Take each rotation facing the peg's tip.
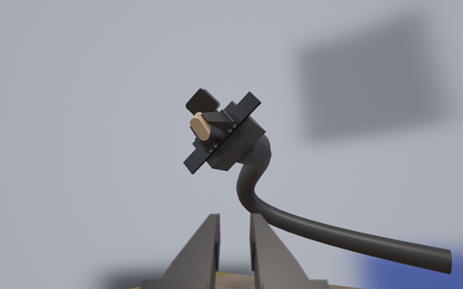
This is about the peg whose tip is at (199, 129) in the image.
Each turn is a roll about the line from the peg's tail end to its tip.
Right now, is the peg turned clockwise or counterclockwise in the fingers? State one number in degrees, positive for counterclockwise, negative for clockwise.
-13.9
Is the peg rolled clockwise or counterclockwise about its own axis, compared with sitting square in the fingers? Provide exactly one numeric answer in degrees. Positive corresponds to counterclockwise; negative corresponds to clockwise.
-13.9
